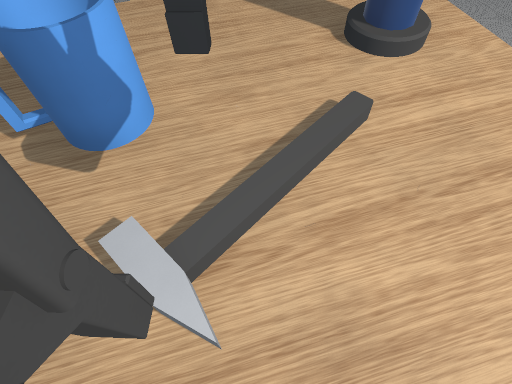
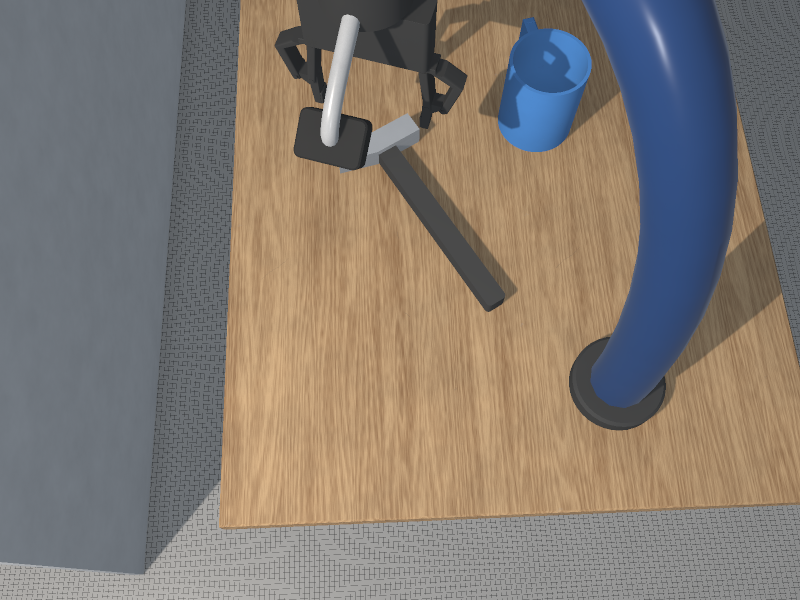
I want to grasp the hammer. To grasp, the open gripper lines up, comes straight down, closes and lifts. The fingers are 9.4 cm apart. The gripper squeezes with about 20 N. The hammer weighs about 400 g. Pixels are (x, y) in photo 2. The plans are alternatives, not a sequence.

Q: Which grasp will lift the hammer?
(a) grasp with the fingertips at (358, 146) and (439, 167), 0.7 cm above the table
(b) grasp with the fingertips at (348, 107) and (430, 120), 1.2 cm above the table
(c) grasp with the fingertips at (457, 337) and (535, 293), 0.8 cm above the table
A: (a)
